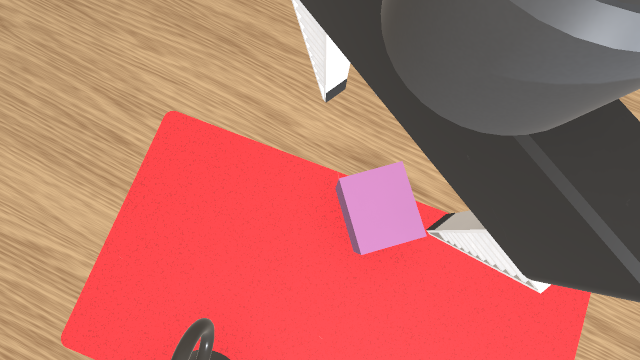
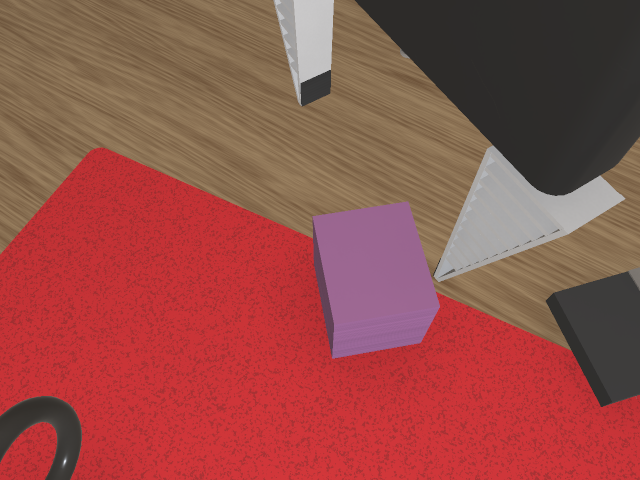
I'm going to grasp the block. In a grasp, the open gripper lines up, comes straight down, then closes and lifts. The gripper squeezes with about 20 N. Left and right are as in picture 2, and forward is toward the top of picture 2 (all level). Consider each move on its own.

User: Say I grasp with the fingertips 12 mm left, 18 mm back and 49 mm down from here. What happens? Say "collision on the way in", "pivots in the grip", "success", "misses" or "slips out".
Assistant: success

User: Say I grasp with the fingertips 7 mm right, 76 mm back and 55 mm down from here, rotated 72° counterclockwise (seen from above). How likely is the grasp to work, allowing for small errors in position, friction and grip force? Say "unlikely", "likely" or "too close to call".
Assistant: unlikely

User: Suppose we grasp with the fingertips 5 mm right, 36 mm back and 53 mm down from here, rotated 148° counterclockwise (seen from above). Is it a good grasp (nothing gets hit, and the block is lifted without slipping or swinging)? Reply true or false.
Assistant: true

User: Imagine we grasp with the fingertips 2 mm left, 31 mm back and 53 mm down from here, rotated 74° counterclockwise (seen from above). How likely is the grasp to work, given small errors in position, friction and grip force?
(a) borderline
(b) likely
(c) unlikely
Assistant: b

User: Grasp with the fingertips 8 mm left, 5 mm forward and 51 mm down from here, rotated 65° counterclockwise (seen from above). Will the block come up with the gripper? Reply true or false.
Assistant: false

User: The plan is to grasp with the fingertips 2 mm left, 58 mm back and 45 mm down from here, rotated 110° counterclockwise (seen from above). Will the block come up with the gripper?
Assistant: No.

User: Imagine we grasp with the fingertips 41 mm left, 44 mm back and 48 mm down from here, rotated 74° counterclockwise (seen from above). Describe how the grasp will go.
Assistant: A finger hits the block on the way in.

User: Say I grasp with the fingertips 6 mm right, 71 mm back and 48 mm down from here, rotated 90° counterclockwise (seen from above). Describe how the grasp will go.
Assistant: It slips out as the fingers close.

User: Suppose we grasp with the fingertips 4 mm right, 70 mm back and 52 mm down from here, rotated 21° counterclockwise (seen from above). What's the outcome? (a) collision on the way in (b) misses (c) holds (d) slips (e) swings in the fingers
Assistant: d

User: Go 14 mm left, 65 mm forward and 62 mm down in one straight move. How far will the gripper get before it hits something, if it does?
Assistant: About 34 mm

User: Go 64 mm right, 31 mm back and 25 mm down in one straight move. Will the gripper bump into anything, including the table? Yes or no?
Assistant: No
